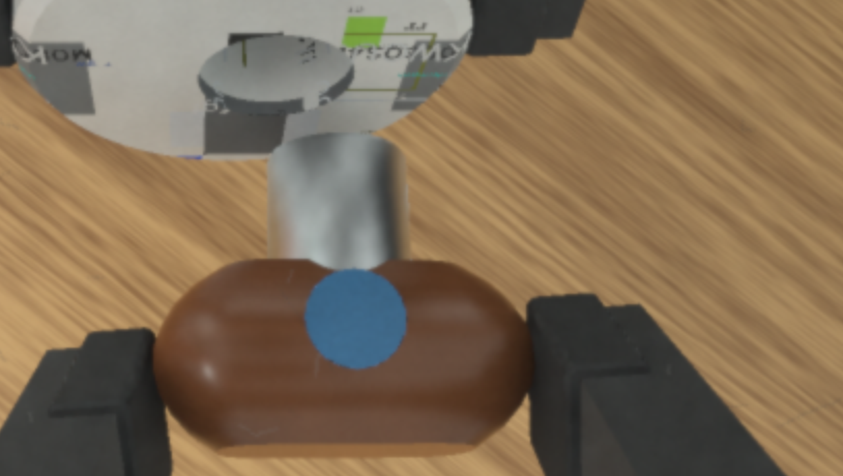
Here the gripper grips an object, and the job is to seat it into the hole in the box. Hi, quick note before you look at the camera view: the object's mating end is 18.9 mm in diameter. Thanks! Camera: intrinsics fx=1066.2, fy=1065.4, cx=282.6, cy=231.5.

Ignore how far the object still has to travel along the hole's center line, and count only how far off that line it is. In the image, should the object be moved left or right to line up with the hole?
Left
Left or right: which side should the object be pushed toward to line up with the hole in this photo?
left
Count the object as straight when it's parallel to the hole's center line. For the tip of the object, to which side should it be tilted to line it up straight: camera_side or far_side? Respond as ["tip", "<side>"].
["tip", "far_side"]
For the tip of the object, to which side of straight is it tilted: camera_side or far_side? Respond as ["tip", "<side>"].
["tip", "camera_side"]
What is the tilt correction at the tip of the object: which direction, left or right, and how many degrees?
Left, 3°
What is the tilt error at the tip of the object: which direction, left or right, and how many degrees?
Right, 3°
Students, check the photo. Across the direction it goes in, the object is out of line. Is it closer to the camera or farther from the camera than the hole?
Farther
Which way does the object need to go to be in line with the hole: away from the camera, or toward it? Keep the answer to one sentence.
It needs to go toward the camera.
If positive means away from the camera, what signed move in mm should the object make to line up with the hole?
-13.8 mm
